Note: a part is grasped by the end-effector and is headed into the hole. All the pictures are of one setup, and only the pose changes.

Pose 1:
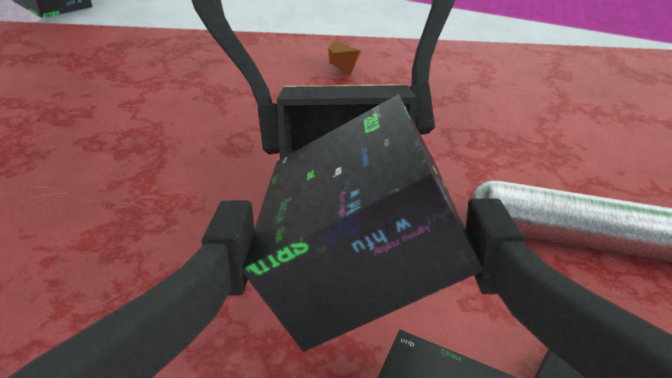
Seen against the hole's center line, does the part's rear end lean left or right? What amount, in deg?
left, 1°

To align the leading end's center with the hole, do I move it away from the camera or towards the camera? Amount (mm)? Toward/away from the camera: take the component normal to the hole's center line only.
towards, 0.8 mm
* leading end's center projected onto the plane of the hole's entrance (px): x=353, y=141

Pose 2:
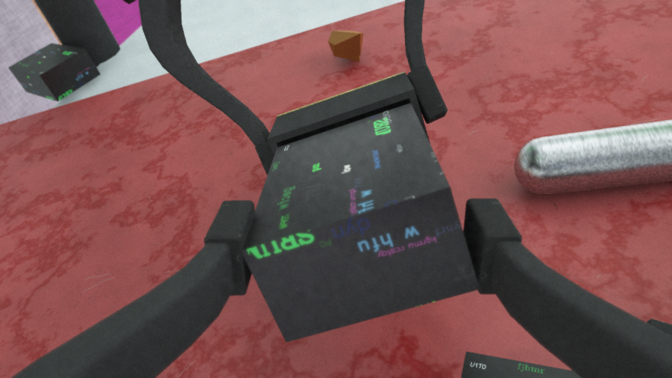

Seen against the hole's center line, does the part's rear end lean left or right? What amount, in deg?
0°

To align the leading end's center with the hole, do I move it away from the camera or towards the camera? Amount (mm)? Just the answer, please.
away, 0.2 mm
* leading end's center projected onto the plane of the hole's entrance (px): x=355, y=156

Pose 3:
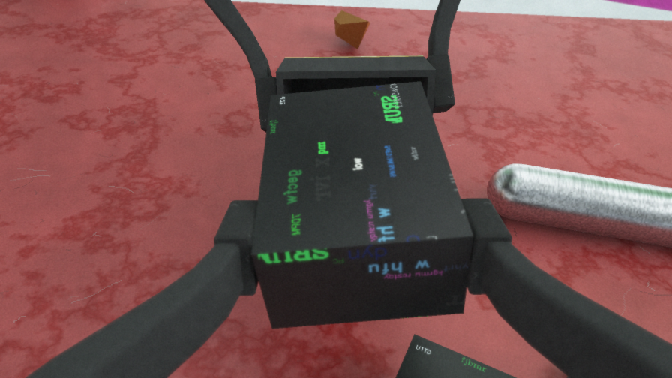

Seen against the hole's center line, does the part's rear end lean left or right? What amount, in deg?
right, 2°

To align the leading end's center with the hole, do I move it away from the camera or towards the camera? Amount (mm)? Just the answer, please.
away, 0.3 mm
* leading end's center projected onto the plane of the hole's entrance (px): x=348, y=118

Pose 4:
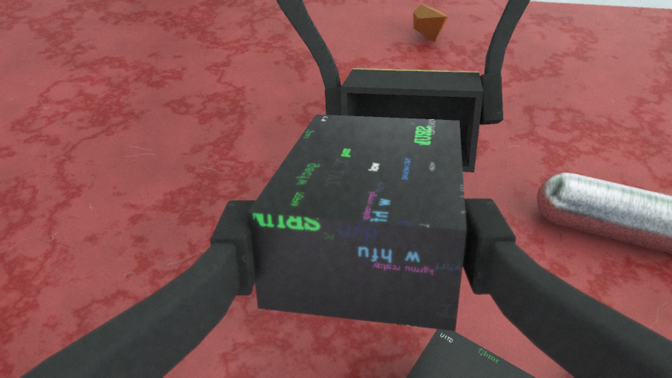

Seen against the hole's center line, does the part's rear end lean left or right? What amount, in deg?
0°

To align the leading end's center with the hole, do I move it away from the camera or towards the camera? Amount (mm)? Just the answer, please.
away, 0.3 mm
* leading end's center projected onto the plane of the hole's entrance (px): x=392, y=126

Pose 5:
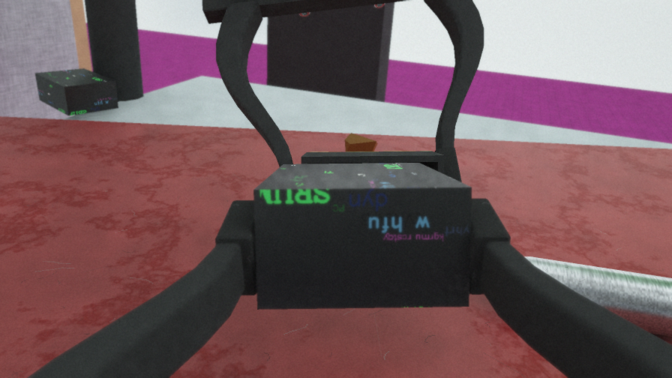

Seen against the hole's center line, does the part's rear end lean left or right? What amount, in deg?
right, 1°

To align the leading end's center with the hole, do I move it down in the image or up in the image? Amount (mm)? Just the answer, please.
down, 1.0 mm
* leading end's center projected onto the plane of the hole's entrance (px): x=351, y=196

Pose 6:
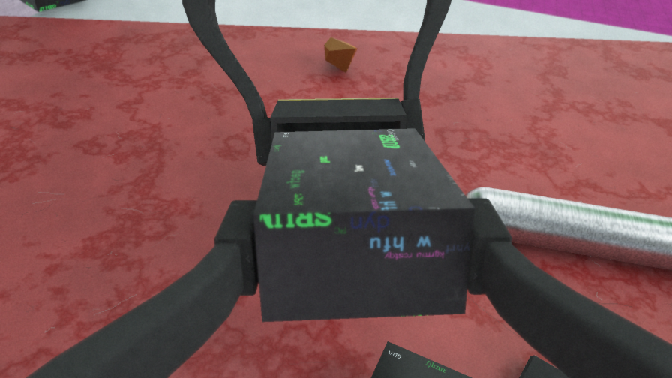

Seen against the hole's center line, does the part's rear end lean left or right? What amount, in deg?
right, 3°

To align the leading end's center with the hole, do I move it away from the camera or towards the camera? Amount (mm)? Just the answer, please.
away, 5.3 mm
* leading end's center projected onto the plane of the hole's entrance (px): x=344, y=142

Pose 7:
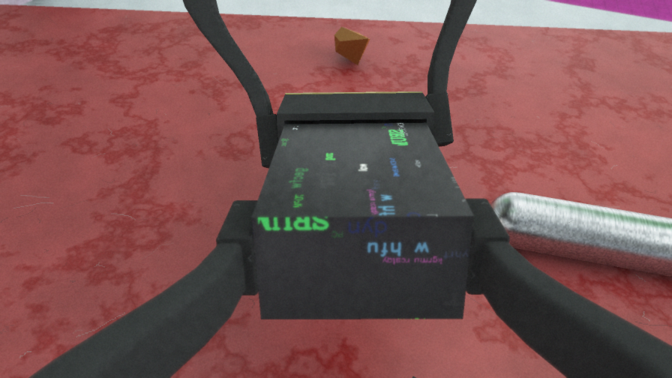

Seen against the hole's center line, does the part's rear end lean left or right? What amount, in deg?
0°

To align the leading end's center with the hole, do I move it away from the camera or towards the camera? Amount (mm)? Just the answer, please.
0.0 mm
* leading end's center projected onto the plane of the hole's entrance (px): x=355, y=158

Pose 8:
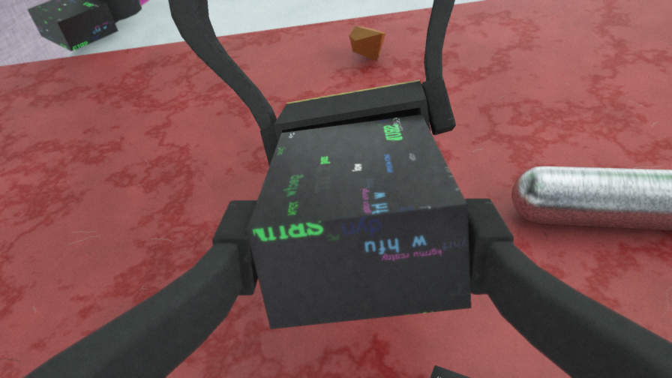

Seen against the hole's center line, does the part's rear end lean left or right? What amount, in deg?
right, 3°

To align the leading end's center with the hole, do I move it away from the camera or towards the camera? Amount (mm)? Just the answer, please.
away, 0.2 mm
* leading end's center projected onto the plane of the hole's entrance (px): x=356, y=156
